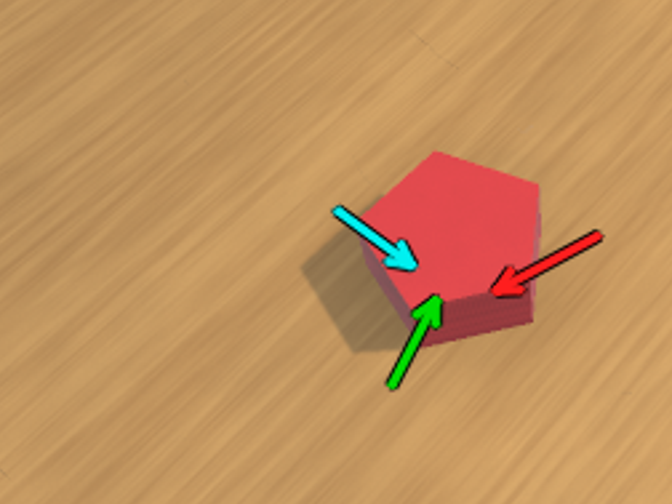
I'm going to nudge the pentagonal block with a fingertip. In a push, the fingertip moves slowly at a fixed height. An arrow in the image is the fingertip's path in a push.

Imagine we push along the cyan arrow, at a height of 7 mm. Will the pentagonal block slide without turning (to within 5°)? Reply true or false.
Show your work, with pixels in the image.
The push goes from (337, 211) to (411, 265).
In the image, it goes mostly right.
The center of mass is at (457, 249). Projected to the push's height, it's at (459, 259).
The push's line passes below the center of mass.
Pushing right, below the center of mass, turns it counterclockwise.
Answer: false
